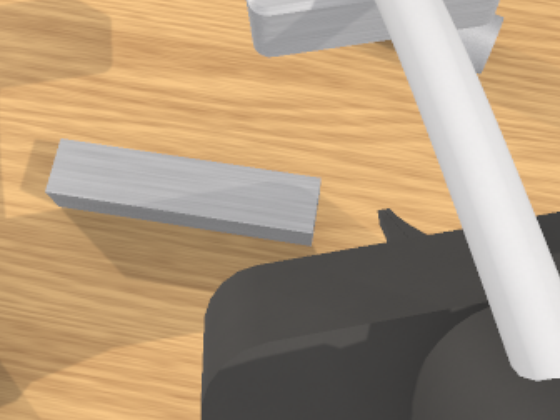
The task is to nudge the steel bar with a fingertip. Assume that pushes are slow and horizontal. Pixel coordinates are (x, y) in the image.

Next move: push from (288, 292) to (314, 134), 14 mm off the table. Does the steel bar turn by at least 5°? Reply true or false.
true
